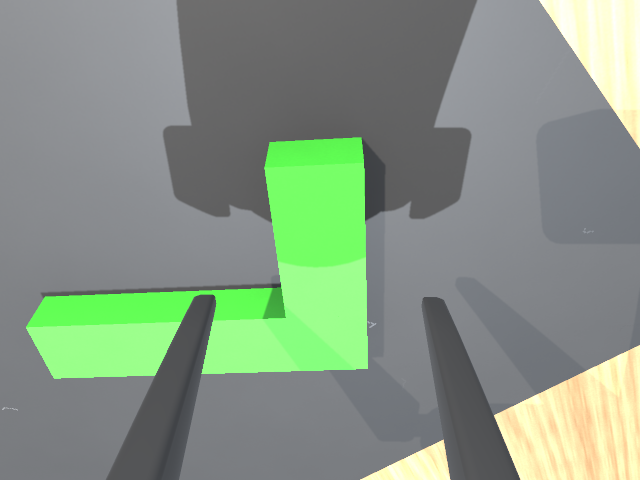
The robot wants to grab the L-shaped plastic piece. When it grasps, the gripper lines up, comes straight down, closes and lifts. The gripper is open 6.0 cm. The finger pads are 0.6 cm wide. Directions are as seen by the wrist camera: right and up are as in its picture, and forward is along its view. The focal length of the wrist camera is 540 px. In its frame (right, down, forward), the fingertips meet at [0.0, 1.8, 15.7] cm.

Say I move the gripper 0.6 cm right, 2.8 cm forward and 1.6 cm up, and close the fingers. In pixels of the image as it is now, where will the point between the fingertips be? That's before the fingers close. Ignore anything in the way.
[336, 244]

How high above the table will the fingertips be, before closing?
0.6 cm

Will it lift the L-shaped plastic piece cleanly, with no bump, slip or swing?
Yes
